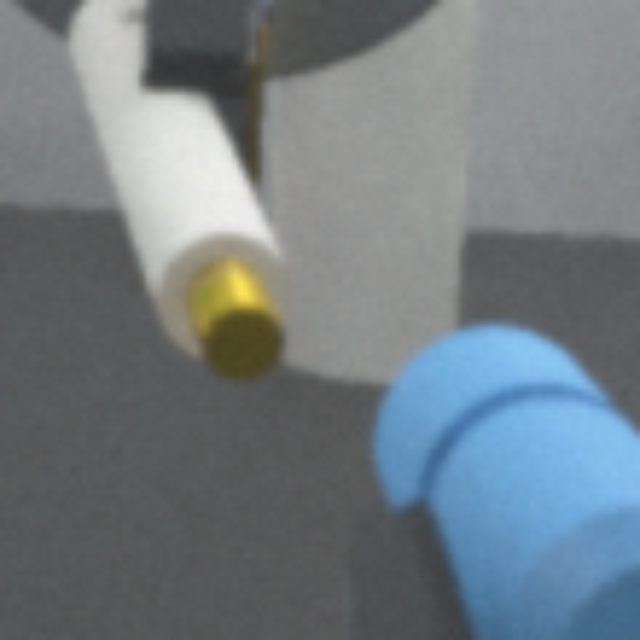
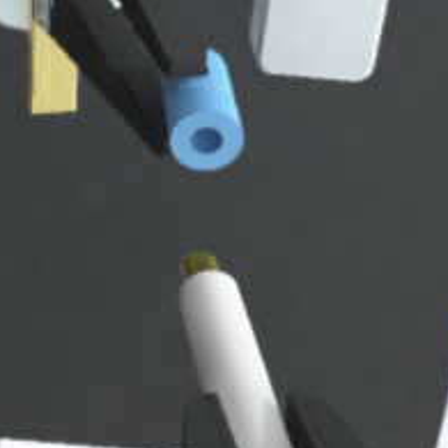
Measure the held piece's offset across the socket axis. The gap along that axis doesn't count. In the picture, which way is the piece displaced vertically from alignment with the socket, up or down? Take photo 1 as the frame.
Down
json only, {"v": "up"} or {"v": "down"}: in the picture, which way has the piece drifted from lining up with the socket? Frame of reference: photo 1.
{"v": "down"}
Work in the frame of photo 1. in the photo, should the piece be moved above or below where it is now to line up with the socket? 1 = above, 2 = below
1
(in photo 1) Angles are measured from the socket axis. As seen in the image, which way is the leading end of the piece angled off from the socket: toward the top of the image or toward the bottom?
bottom
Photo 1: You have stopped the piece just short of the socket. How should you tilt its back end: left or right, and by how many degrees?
Left, 2°
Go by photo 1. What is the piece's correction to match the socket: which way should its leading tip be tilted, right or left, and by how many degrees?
Right, 2 degrees
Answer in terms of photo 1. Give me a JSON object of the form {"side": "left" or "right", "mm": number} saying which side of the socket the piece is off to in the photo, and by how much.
{"side": "left", "mm": 9}
